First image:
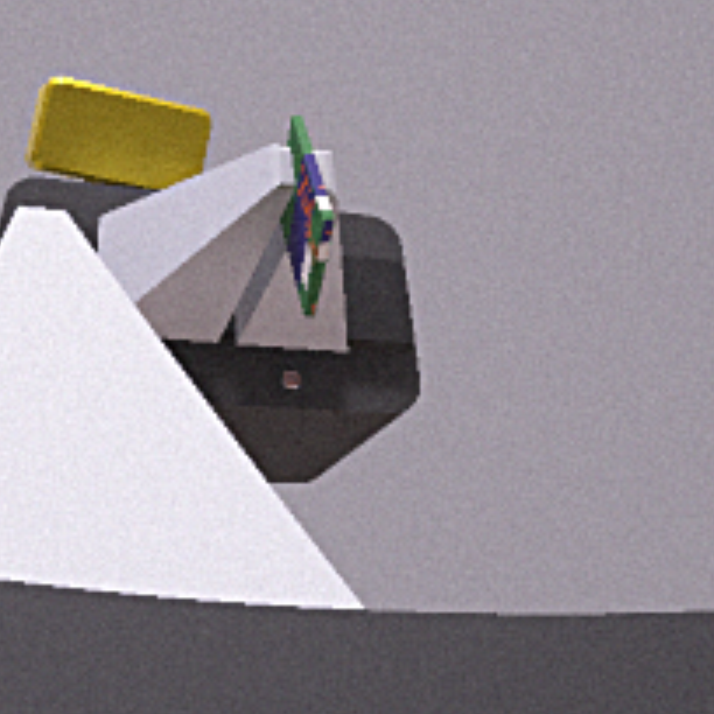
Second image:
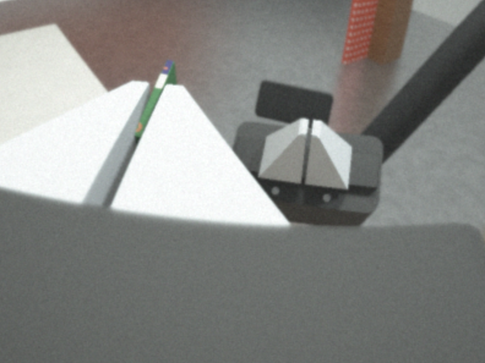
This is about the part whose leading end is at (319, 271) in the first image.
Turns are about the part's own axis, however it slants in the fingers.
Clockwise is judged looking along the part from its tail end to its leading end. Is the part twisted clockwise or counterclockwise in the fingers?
clockwise

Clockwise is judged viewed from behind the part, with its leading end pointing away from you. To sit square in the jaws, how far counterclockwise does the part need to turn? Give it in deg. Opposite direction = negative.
+10

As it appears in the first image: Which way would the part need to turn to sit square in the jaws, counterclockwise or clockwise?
clockwise

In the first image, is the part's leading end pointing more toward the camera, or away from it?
toward

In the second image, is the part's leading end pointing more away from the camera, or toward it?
away
